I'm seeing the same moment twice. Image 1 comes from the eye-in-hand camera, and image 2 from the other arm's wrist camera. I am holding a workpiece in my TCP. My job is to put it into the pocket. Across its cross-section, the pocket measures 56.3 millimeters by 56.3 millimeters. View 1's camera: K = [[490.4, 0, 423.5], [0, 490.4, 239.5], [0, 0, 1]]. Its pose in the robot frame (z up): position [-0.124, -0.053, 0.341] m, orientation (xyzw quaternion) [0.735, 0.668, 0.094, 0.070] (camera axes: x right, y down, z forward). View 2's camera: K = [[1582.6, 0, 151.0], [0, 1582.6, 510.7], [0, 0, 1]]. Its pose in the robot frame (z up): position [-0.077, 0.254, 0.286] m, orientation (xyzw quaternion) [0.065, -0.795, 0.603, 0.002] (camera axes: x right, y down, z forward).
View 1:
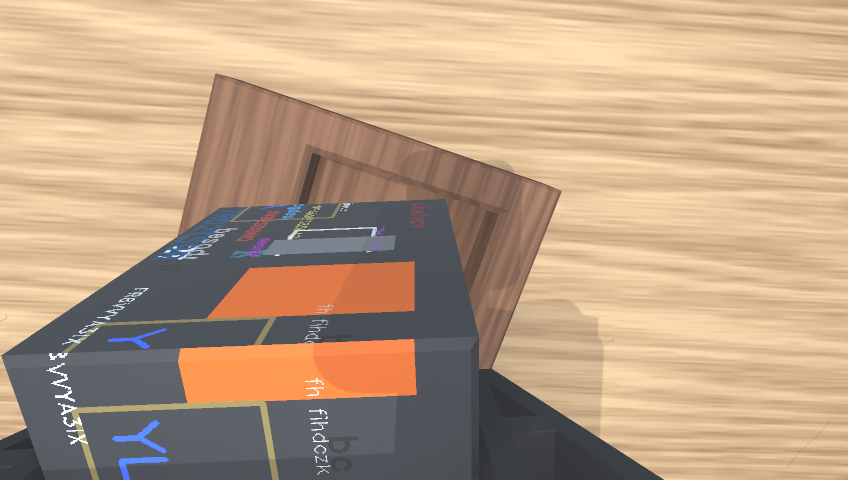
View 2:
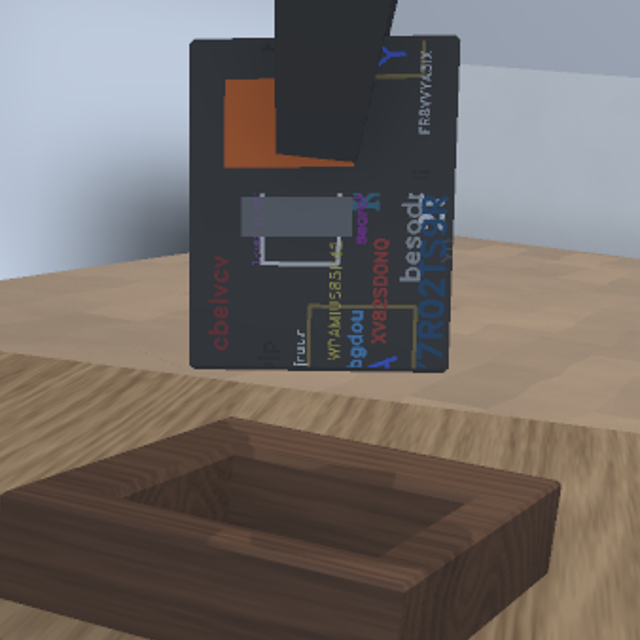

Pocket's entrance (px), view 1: (378, 275)
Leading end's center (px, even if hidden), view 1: (343, 303)
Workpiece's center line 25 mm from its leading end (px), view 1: (325, 362)
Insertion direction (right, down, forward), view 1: [-0.04, -0.23, 0.97]
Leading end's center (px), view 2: (322, 354)
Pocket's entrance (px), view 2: (295, 494)
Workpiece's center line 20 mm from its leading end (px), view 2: (324, 256)
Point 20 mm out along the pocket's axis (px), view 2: (305, 399)
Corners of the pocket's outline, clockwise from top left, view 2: (109, 493), (234, 446), (468, 495), (371, 553)
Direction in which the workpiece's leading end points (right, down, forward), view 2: [0.01, 0.97, 0.23]
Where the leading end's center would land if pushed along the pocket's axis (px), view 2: (308, 487)
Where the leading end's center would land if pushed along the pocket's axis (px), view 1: (354, 269)
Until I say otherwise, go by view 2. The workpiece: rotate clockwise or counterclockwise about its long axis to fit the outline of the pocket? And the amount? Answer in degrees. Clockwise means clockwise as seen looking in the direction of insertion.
21 degrees clockwise
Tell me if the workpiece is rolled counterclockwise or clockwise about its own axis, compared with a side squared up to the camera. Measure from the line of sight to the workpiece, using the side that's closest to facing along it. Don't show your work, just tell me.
Clockwise
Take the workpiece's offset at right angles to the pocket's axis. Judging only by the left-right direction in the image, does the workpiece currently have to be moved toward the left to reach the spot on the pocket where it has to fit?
Yes
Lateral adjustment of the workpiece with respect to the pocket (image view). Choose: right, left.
Left
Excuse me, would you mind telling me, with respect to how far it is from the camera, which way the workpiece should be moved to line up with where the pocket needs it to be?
Nearer the camera
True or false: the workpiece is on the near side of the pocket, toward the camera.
False
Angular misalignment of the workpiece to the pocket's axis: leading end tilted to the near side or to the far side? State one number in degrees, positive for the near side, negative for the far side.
2
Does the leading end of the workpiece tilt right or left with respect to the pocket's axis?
Right
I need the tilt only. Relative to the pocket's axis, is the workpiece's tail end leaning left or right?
Left
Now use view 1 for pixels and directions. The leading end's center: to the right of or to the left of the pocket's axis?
Left
